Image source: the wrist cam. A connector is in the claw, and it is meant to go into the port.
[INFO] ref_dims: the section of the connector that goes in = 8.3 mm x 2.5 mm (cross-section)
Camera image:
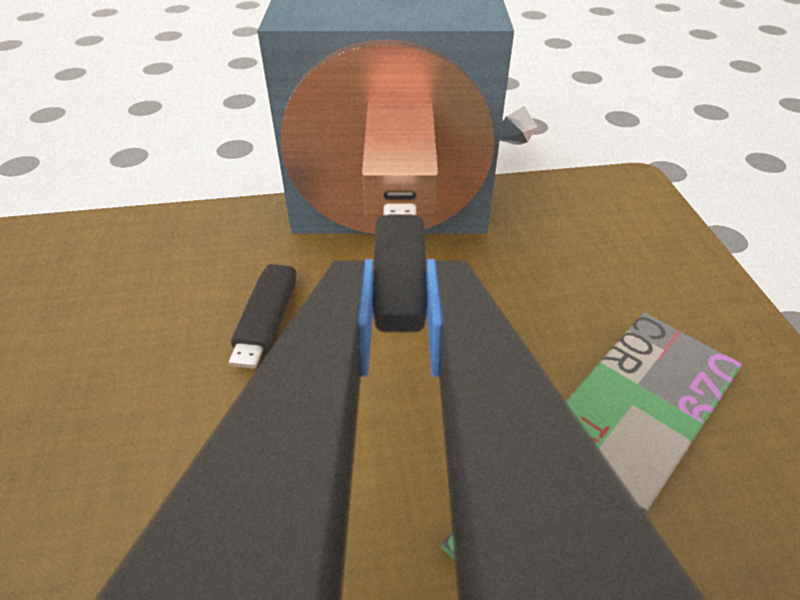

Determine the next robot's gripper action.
It's lined up and straight, so slide it straight in.
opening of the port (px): (400, 195)
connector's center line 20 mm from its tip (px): (400, 258)
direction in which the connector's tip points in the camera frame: [0.00, -0.71, 0.70]
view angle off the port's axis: 35°
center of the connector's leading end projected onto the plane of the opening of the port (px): (400, 195)
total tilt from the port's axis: 0°
